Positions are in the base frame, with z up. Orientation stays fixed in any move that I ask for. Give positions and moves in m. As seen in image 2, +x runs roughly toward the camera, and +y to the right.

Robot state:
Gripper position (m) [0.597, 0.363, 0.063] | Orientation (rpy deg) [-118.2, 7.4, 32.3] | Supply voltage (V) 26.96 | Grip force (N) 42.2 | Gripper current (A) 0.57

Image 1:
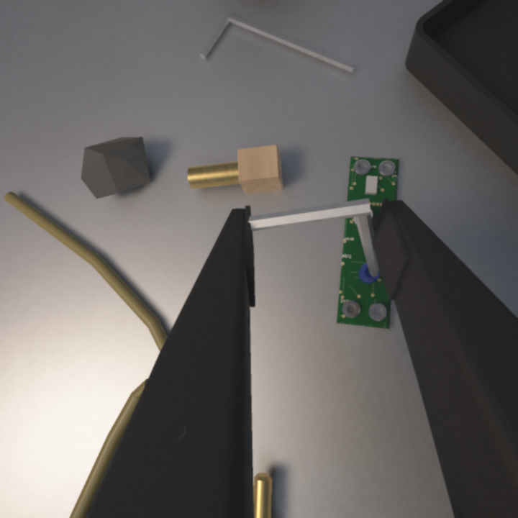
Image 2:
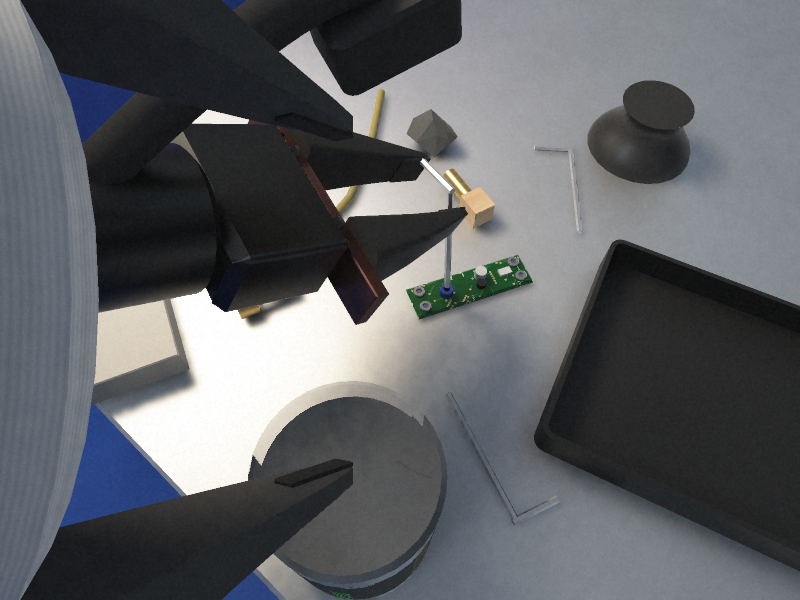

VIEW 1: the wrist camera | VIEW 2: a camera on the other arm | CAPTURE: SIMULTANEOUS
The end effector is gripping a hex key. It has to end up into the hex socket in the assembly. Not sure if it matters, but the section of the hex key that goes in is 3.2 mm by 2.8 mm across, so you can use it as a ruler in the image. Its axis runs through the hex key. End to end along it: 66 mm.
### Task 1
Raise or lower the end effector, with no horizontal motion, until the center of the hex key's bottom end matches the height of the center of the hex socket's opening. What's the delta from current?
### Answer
[0.000, 0.000, -0.005]
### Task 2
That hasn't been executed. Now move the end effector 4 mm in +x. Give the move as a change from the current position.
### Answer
[0.004, 0.000, 0.000]
